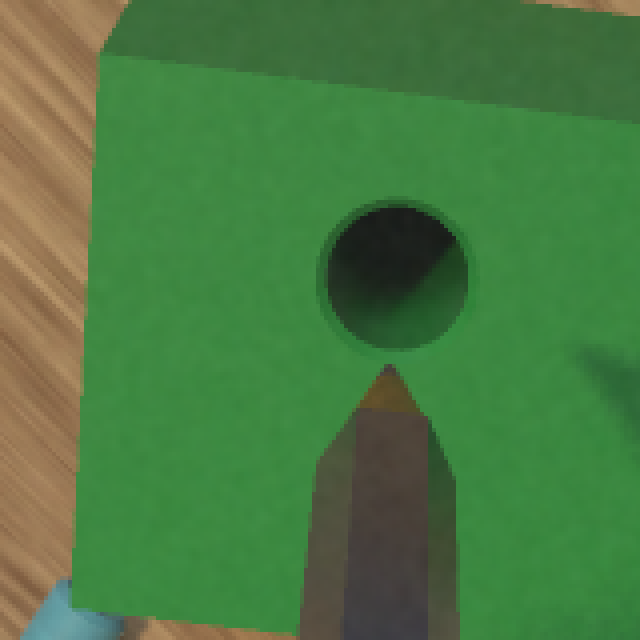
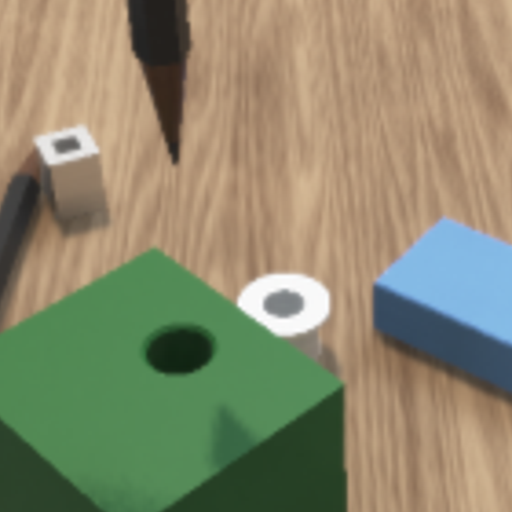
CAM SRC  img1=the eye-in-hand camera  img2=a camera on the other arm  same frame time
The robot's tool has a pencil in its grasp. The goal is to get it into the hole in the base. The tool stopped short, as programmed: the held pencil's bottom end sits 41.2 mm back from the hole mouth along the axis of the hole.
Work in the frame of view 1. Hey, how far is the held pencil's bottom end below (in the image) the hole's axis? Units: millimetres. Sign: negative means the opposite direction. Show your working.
Leading end at (389, 370), hole at (397, 282)
Gap along the axis ≈ 41.2 mm
Pushed straight in, it lands at (398, 233)
Its miss has a component of 49.1 px toward the top of the picture
Scale that way ≈ 11.35 px/mm
Offset = 49.1 / 11.35 = 4.3 mm
Answer: -4.3
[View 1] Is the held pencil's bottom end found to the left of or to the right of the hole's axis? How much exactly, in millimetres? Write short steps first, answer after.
Leading end at (389, 370), hole at (397, 282)
Gap along the axis ≈ 41.2 mm
Pushed straight in, it lands at (398, 233)
Its miss has a component of 1.0 px to the right
Scale that way ≈ 11.13 px/mm
Offset = 1.0 / 11.13 = 0.1 mm
Answer: 0.1 mm right
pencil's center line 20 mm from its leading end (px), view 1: (386, 457)
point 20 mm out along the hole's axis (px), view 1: (393, 346)
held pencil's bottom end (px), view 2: (175, 164)
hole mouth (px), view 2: (179, 348)
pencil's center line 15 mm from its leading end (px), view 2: (167, 91)
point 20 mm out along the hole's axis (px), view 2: (169, 269)
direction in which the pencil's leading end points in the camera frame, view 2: [-0.02, 0.72, 0.69]
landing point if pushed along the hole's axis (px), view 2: (195, 336)
